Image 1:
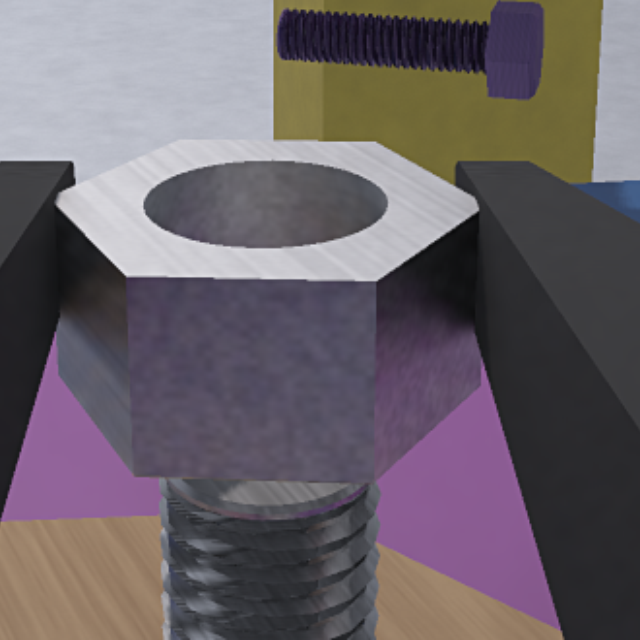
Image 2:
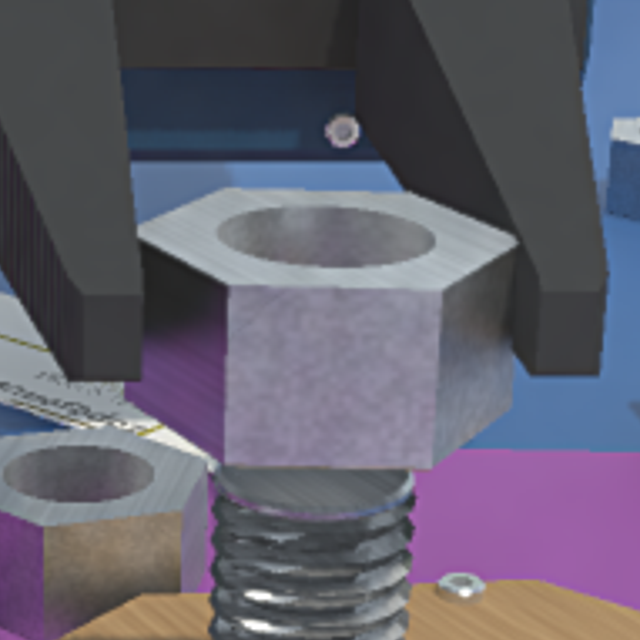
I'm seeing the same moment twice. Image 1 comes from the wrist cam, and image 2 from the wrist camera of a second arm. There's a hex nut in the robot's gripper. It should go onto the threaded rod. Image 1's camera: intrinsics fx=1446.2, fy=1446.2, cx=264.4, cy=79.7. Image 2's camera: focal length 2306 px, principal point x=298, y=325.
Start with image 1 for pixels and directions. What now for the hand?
It's lined up and straight, so push it straight on.
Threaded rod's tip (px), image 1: x=269, y=448
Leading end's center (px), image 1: x=267, y=383
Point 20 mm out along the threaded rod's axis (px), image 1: x=267, y=238
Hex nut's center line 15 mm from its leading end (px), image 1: x=265, y=223
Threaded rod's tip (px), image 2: x=315, y=469
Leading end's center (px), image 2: x=318, y=406
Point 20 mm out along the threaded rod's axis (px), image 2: x=323, y=271
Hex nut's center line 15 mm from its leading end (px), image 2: x=325, y=256
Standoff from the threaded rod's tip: 0.64 cm
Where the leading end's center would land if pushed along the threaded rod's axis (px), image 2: x=316, y=469
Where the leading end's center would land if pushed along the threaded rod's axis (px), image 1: x=267, y=448
